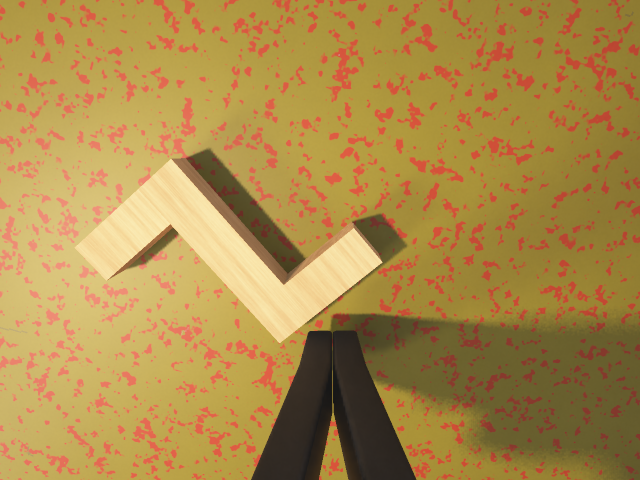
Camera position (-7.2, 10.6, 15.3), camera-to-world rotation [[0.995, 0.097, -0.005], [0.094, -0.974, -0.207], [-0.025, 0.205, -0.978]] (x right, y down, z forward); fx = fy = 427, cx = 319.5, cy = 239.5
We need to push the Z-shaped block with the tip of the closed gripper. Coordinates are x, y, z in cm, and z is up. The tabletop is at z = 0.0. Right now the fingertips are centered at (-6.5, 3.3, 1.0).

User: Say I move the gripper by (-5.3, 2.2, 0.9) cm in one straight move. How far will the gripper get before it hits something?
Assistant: About 0.4 cm
